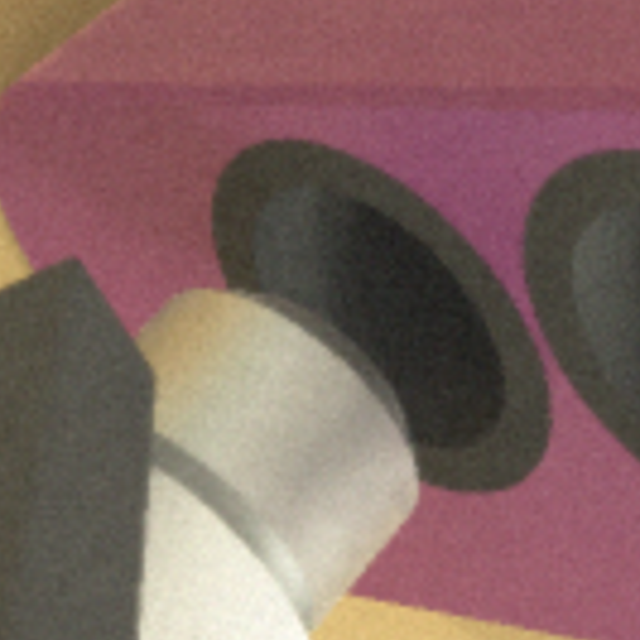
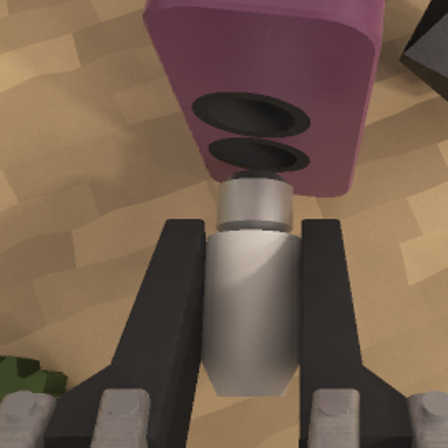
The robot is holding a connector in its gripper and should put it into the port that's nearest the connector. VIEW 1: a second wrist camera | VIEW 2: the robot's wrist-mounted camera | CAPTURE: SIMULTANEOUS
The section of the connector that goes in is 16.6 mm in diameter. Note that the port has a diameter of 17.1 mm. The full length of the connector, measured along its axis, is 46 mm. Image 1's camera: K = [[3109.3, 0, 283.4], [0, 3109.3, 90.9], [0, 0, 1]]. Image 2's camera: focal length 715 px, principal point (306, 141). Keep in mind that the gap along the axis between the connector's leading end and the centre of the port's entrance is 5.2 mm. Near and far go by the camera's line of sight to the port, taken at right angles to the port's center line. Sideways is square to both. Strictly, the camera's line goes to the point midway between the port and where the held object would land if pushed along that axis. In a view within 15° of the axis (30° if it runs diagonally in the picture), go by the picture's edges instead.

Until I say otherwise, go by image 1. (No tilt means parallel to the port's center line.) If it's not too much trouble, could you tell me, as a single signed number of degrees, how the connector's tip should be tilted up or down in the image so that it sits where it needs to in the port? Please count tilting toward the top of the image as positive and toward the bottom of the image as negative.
-5°
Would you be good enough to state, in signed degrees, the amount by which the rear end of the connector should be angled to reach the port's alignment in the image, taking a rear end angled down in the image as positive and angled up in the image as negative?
-5°
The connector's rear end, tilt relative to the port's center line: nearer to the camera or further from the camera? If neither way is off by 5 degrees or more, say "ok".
ok
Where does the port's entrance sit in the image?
(376, 319)
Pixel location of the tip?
(314, 377)
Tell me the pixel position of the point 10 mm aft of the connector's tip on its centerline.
(198, 510)
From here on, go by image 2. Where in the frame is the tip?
(255, 177)
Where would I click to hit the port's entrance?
(259, 155)
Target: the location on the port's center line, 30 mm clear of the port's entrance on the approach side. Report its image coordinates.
(239, 290)
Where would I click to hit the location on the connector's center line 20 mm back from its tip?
(253, 268)
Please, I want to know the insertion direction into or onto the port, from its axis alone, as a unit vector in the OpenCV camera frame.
[0.11, -0.94, 0.34]
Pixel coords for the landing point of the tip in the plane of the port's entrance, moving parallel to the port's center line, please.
(258, 155)
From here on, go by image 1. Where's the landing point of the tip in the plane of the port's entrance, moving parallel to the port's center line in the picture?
(376, 319)
